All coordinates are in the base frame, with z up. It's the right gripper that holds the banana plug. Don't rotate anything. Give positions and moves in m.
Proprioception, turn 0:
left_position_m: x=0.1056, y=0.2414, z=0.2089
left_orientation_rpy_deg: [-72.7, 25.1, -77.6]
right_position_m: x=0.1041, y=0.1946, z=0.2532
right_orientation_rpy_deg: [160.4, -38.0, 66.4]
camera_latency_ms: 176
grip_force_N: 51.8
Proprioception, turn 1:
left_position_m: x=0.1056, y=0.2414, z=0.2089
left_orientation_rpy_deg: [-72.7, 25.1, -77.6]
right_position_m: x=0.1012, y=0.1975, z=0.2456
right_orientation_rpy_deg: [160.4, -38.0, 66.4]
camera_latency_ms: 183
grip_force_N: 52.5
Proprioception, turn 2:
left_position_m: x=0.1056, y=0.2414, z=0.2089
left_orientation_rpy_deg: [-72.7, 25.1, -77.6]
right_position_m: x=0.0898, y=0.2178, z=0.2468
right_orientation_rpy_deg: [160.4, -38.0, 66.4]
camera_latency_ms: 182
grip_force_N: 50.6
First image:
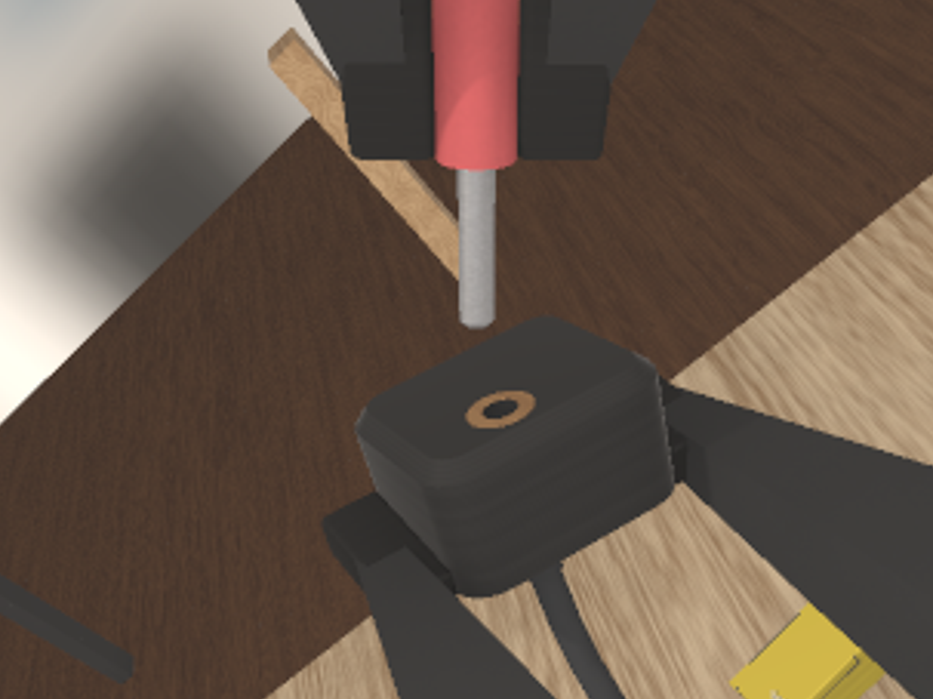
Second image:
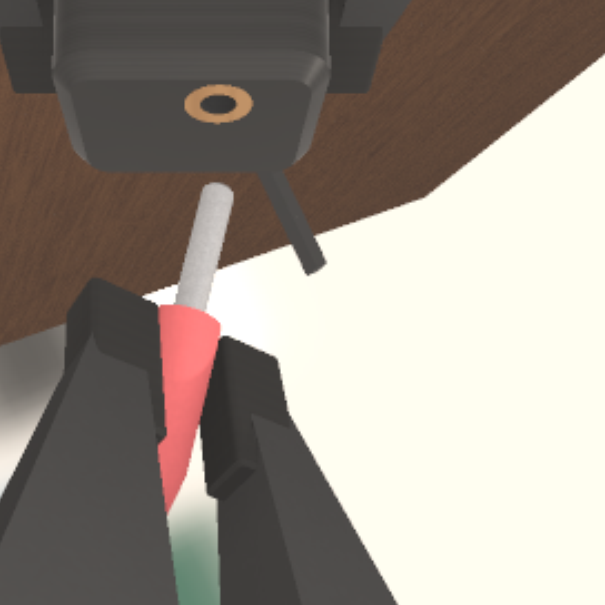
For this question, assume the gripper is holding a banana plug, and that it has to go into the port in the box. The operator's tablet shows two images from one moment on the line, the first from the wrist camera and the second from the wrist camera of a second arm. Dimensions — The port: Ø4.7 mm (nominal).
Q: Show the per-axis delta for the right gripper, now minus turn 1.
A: x=-0.0114, y=0.0203, z=0.0012
